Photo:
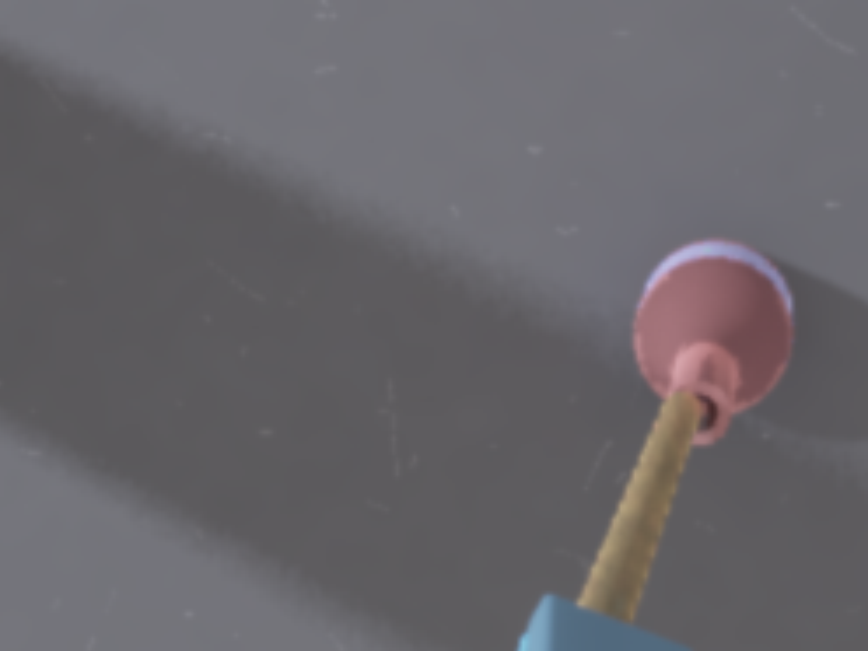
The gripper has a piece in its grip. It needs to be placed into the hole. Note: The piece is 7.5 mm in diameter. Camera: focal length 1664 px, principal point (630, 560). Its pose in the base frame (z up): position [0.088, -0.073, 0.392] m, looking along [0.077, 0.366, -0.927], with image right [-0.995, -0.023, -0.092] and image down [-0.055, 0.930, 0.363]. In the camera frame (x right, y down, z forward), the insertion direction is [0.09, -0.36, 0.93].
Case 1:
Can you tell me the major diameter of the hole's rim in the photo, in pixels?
41
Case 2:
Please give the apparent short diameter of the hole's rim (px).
40
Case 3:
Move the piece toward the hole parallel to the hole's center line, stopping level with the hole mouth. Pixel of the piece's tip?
(683, 406)
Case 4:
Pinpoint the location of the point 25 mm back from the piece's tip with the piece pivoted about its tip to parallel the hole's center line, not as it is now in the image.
(673, 448)
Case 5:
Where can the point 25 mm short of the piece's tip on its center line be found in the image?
(669, 444)
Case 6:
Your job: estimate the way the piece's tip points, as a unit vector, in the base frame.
[-0.03, 0.03, -1.00]
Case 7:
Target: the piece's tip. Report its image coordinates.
(682, 410)
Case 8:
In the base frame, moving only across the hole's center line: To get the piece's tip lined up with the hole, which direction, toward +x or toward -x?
-x
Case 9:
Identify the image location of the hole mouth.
(698, 413)
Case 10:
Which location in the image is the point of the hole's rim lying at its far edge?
(693, 432)
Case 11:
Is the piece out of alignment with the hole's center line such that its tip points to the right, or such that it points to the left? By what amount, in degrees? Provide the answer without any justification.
2° right
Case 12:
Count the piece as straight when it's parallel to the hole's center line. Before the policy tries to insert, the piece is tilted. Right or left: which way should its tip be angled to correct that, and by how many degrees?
Left, 2 degrees
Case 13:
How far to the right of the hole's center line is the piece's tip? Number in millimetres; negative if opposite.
-3
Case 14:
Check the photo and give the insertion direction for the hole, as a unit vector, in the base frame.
[0.00, 0.00, -1.00]
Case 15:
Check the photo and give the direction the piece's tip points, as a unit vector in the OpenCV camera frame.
[0.12, -0.34, 0.93]
